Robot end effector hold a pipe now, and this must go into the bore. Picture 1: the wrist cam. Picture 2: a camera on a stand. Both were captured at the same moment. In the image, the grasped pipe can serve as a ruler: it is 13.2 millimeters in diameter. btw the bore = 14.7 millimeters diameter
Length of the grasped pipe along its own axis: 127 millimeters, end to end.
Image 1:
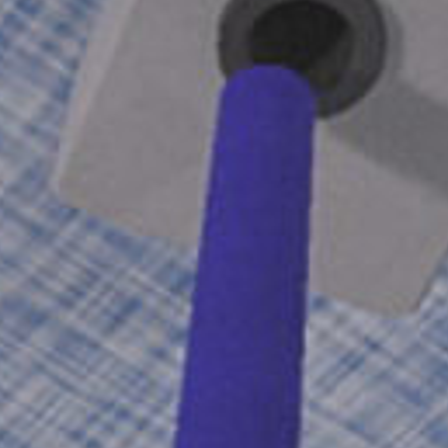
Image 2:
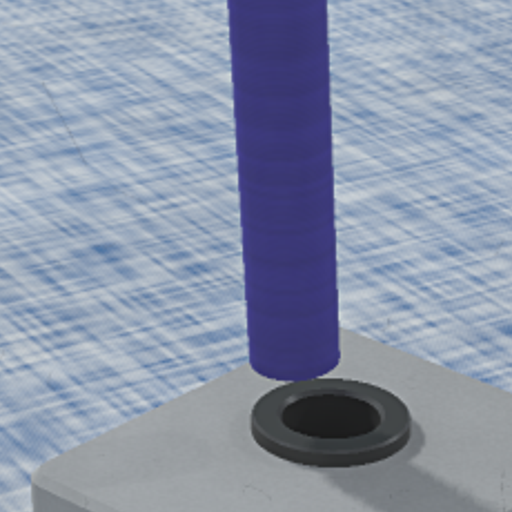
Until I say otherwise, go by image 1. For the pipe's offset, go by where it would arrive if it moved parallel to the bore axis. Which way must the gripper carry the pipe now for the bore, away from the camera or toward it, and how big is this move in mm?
Toward the camera, 3.6 mm.

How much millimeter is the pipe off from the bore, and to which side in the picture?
4.7 mm to the left

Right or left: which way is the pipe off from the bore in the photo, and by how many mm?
Left, 4.7 mm

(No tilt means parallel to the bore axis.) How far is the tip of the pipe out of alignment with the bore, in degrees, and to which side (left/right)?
2 degrees, right

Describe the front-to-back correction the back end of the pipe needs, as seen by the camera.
Leaning toward the camera

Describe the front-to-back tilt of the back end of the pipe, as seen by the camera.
Leaning away from the camera

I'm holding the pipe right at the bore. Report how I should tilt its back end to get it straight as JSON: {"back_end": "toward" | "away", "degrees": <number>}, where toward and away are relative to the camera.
{"back_end": "toward", "degrees": 4}
